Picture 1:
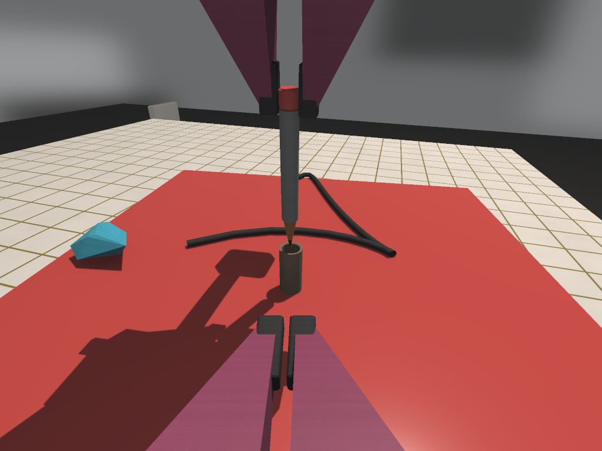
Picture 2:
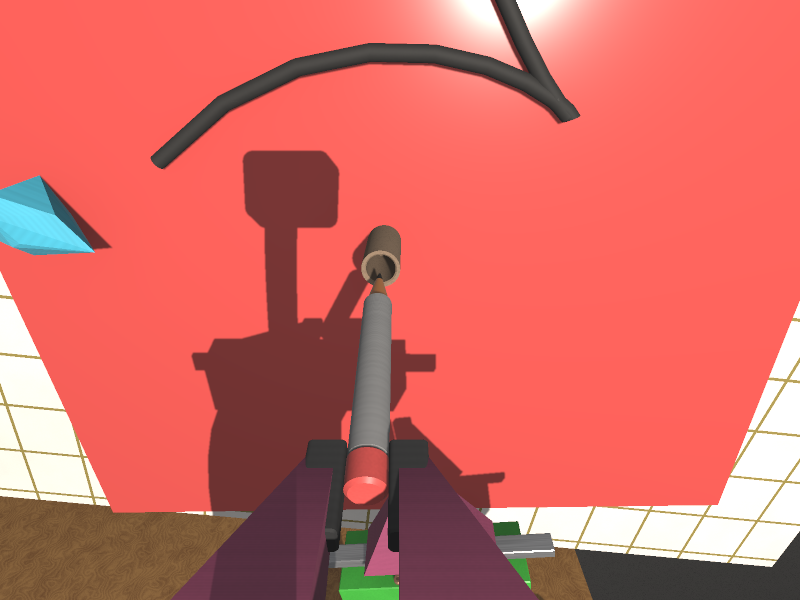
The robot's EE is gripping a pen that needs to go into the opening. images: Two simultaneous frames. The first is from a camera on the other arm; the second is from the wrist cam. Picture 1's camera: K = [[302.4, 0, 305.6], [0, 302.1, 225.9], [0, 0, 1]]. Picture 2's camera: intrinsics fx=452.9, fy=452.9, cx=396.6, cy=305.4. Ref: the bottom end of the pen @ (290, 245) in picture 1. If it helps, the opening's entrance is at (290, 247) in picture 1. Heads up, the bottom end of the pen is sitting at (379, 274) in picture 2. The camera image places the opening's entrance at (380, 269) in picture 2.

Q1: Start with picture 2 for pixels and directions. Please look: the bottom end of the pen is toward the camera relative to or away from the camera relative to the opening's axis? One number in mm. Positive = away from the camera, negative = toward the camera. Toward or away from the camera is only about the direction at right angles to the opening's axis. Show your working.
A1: Picture 2: leading end at (379, 274), opening at (380, 269)
Picture 1: leading end at (290, 245), opening at (290, 247)
Let g be the gap along the axis, d the offset away from picture 2's camera, and s the offset to the right in picture 2
s ≈ -0.2 mm
In picture 2 it looks 2.2 mm out along the axis: 0.38 g + 0.92 d = 2.2
In picture 1 it looks 1.7 mm out along the axis: 0.84 g - 0.52 d - 0.18 s = 1.7
Solving: g = 2.8 mm, d = 1.3 mm
Answer: 1.3
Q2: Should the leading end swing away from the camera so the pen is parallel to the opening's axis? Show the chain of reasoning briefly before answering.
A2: Leading end at (379, 274)
50 mm back along its center line: (374, 350)
If it were straight, that would be at (371, 335)
The difference has a component of 16.0 px away from the camera
At about 2.64 px/mm, that's 16.0 / 2.64 = 6.1 mm
Its back end leans asin(6.1 / 50) = 7° that way, so its leading end points toward the camera
Answer: Yes
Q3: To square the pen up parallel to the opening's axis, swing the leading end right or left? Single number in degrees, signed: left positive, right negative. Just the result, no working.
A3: -2
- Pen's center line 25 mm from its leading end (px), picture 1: (289, 215)
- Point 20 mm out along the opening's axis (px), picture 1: (291, 222)
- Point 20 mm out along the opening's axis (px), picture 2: (378, 288)
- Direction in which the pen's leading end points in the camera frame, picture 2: [0.00, -0.56, 0.83]
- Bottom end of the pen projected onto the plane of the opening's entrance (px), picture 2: (380, 271)
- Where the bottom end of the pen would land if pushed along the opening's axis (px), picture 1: (290, 248)
